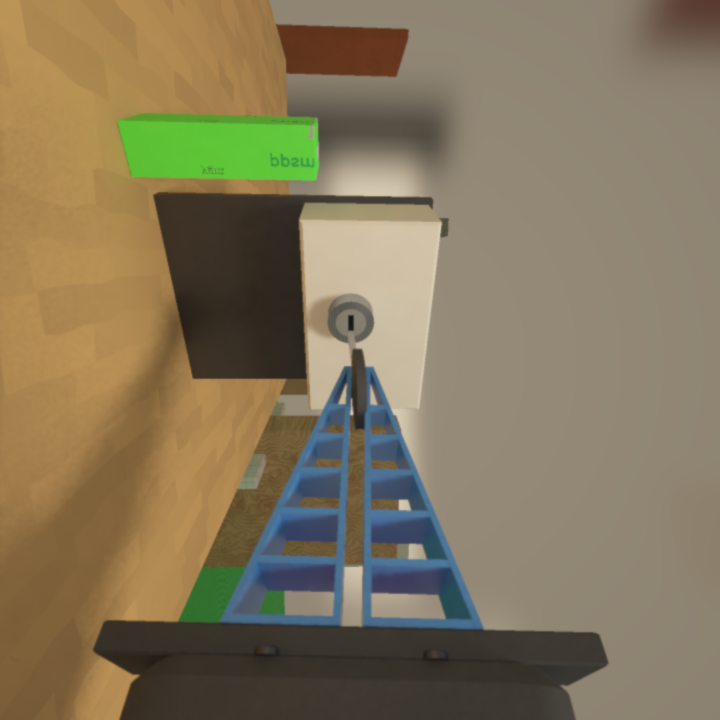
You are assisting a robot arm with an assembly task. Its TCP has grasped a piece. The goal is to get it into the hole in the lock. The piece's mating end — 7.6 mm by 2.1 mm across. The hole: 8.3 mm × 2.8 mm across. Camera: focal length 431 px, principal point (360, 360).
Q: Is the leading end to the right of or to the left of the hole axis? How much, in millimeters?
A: 0 mm
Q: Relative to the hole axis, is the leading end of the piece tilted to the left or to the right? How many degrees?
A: Left, 3°
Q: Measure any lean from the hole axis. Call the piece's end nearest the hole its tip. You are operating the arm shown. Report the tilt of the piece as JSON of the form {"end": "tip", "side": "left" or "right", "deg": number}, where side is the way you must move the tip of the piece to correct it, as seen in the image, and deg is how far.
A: {"end": "tip", "side": "right", "deg": 3}
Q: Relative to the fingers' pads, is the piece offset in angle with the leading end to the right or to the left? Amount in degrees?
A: Left, 6°
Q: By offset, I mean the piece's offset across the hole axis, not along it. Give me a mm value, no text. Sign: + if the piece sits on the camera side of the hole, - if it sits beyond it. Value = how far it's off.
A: -1
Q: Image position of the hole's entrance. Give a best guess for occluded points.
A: (350, 323)
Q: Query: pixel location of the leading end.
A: (350, 335)
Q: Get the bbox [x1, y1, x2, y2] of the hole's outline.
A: [347, 314, 354, 331]
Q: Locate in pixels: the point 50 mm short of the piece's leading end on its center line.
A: (361, 407)
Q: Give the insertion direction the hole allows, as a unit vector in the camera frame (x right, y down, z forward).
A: [-0.04, -0.52, 0.85]
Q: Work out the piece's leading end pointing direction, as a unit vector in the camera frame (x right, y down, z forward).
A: [-0.09, -0.52, 0.85]
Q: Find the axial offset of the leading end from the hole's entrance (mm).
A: 9 mm
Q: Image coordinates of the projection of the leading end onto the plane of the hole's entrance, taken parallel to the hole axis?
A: (350, 325)
